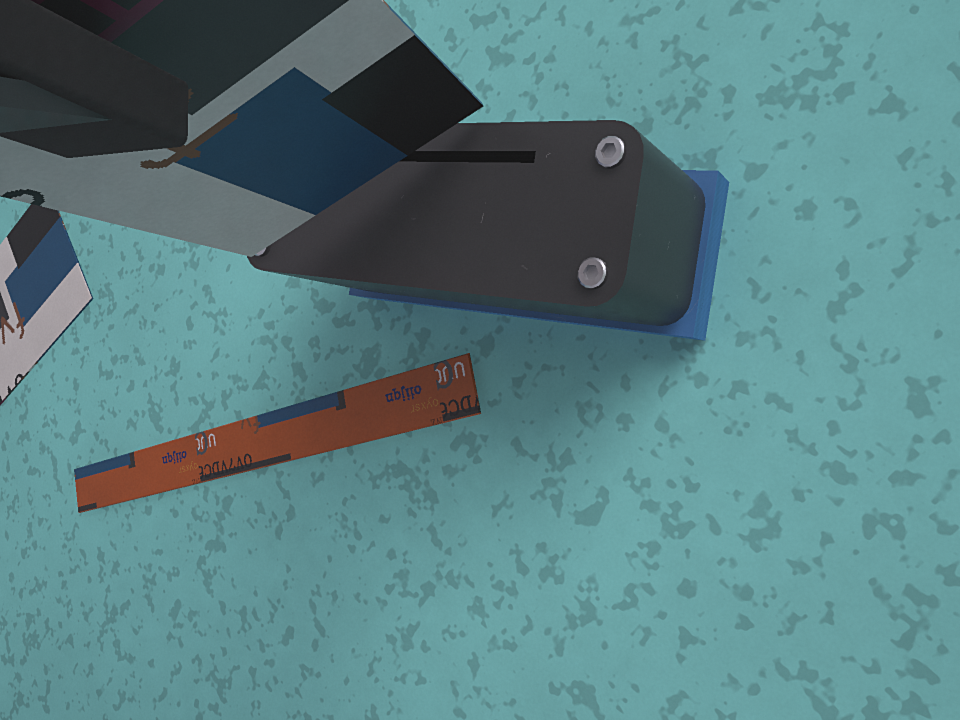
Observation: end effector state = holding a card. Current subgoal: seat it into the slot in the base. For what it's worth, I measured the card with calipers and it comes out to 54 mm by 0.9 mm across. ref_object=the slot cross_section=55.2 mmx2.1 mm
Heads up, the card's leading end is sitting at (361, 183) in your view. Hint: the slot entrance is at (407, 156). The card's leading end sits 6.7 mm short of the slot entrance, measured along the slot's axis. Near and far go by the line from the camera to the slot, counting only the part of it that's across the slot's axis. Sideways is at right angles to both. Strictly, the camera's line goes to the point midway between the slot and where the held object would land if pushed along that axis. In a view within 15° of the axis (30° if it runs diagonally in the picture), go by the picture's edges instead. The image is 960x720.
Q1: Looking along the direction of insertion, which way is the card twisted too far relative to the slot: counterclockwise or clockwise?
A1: counterclockwise
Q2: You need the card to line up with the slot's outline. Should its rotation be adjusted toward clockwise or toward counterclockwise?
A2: It should be adjusted toward clockwise.
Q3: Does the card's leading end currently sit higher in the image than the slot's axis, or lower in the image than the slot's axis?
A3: Lower
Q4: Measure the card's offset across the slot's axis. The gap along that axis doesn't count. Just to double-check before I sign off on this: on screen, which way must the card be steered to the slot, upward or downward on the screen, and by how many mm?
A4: Upward, 8.0 mm
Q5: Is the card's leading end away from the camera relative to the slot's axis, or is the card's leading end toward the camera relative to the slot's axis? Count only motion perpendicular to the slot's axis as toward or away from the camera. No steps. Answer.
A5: Away
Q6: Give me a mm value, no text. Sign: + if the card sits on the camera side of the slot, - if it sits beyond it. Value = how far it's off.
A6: -2.5
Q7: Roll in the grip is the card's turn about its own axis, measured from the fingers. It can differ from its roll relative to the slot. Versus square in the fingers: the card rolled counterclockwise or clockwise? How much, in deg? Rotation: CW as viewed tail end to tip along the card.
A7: Counterclockwise, 28°
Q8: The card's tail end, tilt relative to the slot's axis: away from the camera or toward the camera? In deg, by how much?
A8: Toward, 12°
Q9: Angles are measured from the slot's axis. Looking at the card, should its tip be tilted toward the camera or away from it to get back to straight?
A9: toward
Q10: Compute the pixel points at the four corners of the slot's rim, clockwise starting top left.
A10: (303, 150), (534, 151), (532, 162), (302, 160)
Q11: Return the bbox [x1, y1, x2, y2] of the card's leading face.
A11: [255, 106, 477, 253]
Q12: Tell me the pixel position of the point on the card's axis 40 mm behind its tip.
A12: (228, 116)
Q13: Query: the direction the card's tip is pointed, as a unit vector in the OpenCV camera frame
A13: [0.32, 0.02, 0.95]
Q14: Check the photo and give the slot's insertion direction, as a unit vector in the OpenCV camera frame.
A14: [0.51, 0.05, 0.86]
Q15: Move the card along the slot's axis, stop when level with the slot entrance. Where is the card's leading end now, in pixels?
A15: (383, 191)
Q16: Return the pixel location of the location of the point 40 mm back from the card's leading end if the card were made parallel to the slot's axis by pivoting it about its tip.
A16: (183, 116)
